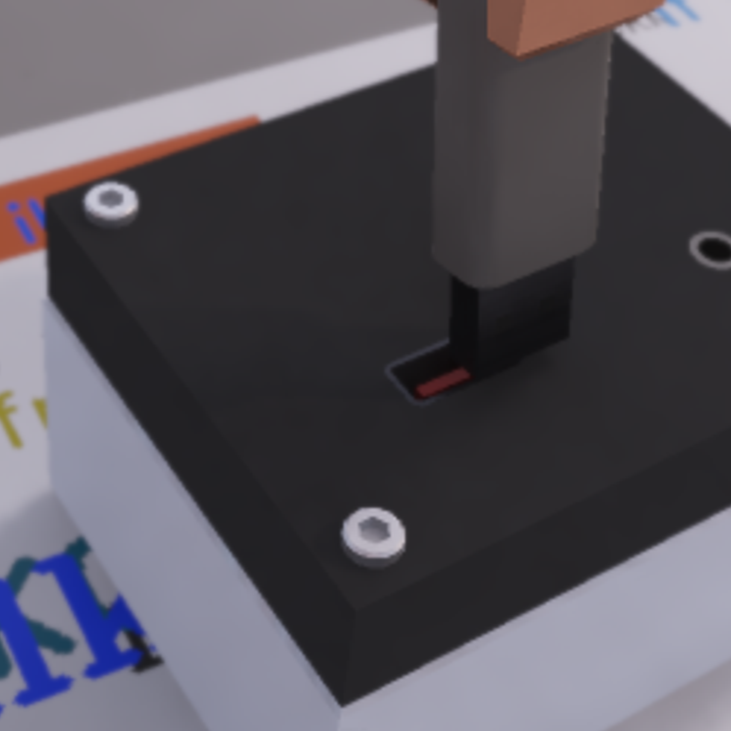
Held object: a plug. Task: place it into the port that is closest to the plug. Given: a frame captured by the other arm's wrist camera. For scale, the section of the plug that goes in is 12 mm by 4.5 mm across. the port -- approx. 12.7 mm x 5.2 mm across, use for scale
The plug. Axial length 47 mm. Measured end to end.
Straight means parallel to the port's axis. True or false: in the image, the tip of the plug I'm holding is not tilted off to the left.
True

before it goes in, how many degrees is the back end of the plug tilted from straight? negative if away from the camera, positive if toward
-7°

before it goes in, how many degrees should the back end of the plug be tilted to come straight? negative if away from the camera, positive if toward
+7°

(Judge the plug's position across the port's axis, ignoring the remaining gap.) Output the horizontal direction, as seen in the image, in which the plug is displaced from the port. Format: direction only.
right

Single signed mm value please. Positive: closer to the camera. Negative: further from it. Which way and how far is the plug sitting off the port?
-1.6

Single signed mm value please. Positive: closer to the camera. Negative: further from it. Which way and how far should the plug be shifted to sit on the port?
1.6
